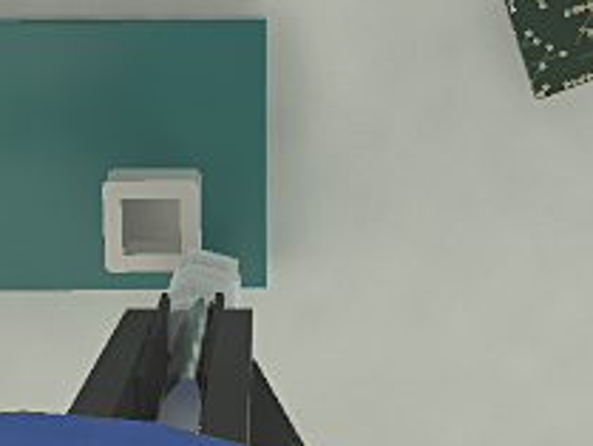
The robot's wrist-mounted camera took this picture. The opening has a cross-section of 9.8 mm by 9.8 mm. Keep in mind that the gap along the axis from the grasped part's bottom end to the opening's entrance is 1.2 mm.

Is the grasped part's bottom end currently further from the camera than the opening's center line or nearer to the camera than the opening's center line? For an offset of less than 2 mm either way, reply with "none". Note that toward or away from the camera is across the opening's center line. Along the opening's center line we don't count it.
Further
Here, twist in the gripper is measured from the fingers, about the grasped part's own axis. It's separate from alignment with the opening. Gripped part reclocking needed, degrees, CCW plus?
+15.8°
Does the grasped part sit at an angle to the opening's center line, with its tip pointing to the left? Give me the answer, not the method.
No
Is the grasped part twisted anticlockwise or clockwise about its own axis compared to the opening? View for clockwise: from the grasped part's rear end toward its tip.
Clockwise
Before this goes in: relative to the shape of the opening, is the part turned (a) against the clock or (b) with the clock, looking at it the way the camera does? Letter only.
b
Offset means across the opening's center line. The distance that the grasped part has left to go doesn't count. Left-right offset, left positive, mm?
-10.5 mm
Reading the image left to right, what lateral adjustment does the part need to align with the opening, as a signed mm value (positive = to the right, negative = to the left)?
-10.5 mm
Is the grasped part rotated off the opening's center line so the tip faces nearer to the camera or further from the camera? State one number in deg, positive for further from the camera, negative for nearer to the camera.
0.8
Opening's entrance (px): (151, 226)
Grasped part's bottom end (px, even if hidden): (207, 275)
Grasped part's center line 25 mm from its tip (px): (195, 334)
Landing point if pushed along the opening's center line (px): (207, 273)
